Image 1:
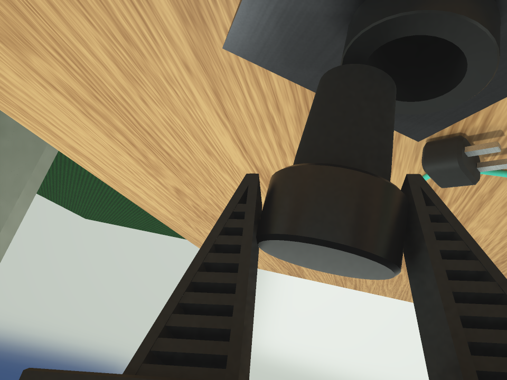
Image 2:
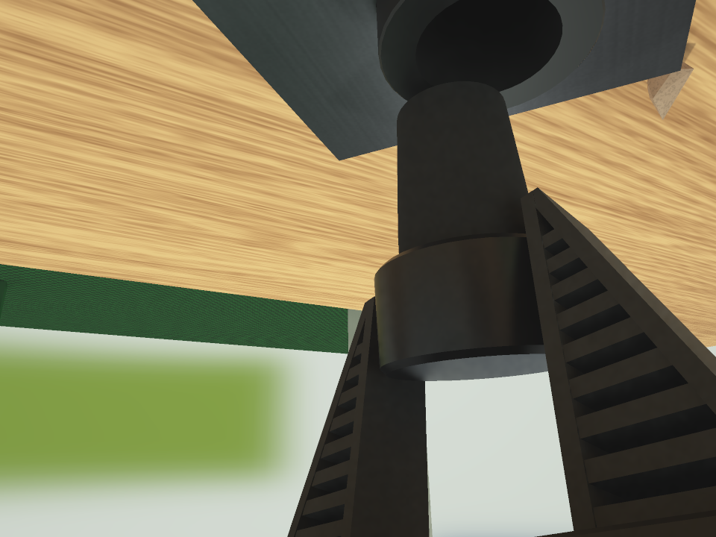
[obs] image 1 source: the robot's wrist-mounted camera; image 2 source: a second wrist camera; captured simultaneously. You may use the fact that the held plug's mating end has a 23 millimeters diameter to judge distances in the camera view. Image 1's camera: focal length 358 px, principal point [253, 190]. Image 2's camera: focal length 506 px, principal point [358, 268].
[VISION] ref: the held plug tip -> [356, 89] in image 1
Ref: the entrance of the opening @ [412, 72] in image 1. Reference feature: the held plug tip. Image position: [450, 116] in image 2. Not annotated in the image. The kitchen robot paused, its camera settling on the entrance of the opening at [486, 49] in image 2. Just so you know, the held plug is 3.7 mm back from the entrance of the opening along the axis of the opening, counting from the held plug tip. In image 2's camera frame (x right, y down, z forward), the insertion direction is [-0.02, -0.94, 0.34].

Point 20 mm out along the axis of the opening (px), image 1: [404, 140]
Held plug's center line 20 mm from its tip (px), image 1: [343, 156]
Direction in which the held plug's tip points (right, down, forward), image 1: [0.25, -0.91, 0.32]
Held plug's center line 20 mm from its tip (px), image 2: [462, 214]
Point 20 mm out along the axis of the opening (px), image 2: [501, 153]
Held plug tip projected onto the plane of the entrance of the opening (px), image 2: [448, 100]
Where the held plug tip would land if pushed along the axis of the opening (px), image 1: [358, 78]
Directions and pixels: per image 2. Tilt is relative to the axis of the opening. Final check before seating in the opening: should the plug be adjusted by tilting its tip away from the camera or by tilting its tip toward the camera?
It should be adjusted by tilting its tip 2° away from the camera.
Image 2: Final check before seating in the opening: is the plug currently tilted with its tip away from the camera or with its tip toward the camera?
It is tilted with its tip 2° toward the camera.
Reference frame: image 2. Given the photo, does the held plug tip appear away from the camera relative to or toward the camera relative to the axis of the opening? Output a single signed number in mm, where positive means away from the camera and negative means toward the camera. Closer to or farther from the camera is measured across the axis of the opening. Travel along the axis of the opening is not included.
11
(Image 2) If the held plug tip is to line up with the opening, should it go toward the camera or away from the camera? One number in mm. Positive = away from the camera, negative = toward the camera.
-11
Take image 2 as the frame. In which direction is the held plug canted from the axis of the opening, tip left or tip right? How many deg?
1 deg left
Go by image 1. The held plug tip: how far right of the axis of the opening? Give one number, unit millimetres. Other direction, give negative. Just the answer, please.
-13
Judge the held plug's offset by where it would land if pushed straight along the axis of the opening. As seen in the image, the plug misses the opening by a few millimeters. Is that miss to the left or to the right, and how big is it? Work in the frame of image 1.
To the left, 13 mm
